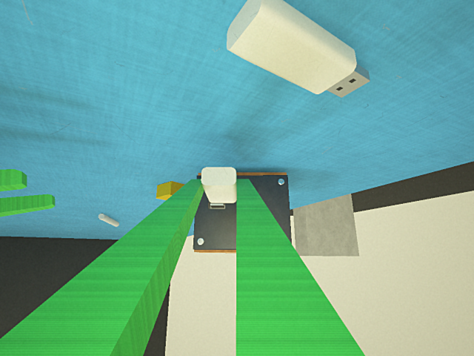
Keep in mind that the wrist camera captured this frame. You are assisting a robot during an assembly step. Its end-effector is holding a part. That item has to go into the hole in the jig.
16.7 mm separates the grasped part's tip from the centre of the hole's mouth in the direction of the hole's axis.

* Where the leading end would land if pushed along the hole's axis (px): [225, 204]
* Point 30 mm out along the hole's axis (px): [212, 196]
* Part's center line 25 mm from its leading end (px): [221, 190]
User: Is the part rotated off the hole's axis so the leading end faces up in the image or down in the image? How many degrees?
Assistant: 1° down
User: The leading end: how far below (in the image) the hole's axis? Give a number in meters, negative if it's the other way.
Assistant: -0.0003
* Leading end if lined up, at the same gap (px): [214, 200]
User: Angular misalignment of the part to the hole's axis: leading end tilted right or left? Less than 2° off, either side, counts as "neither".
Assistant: neither
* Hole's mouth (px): [216, 205]
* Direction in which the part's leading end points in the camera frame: [0.00, 0.31, 0.95]
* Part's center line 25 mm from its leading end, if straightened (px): [220, 190]
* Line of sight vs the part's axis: 13°
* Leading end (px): [223, 200]
